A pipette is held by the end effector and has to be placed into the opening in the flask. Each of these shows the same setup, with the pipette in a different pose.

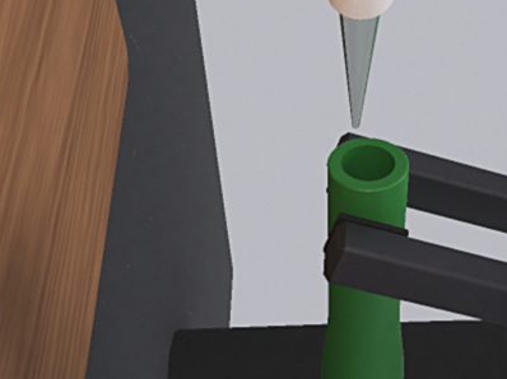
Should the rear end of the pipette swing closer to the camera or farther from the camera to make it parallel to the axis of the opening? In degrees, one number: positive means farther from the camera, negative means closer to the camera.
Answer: 25
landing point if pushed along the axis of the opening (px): (354, 203)

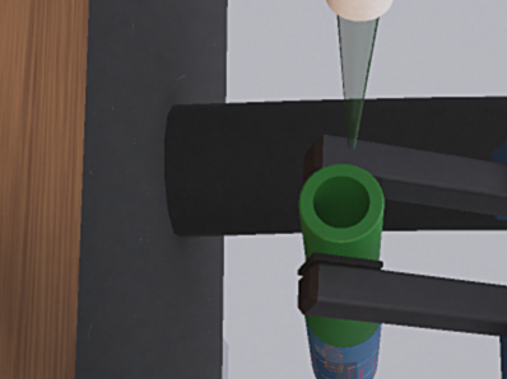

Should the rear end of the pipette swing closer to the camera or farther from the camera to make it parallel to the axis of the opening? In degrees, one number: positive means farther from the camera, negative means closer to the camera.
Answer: -4
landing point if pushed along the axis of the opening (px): (351, 187)
